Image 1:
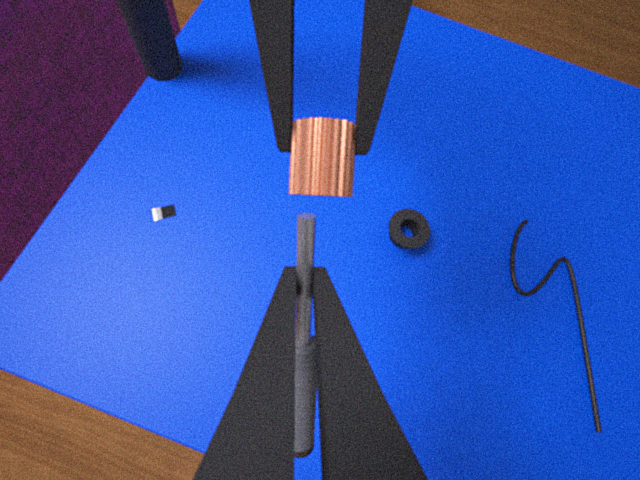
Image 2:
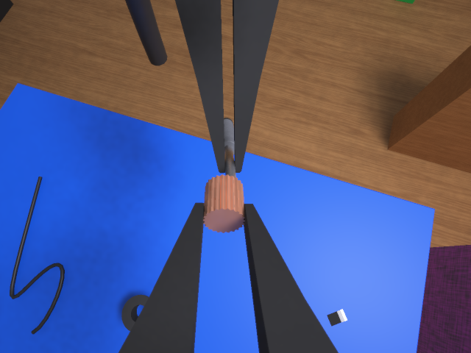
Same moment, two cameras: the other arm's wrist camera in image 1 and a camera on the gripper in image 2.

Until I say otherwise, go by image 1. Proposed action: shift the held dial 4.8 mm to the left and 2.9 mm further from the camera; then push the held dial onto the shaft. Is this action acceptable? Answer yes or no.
No. Swing the held dial's back end 17° nearer to the camera, pivoting on its leading end. Then make that move, and slide it straight on.

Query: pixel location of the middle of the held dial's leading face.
[320, 195]

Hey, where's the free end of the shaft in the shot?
[306, 216]

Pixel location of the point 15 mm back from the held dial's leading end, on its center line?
[322, 151]

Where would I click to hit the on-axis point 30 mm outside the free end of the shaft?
[309, 130]

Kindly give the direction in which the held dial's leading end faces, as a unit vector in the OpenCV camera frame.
[-0.05, 0.99, 0.13]

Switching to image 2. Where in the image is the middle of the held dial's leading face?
[224, 187]

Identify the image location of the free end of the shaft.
[231, 184]

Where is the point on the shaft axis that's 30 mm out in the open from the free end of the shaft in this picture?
[233, 213]

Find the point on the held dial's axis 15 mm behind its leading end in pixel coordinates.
[224, 208]

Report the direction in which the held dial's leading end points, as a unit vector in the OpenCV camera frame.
[-0.01, -0.73, 0.69]

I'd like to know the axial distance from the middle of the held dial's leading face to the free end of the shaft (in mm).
8.6

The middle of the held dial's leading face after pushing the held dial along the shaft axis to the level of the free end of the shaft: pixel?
[223, 180]

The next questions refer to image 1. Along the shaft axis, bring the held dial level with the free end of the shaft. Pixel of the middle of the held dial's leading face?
[319, 219]
